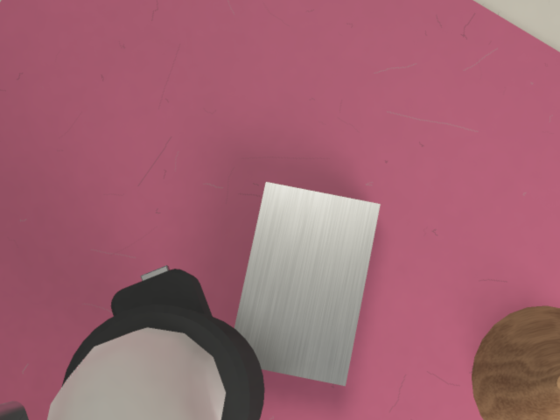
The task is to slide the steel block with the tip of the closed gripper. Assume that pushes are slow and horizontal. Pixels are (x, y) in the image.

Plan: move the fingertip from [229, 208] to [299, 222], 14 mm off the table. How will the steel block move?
It slides, and turns clockwise by about 25° (seen from above).
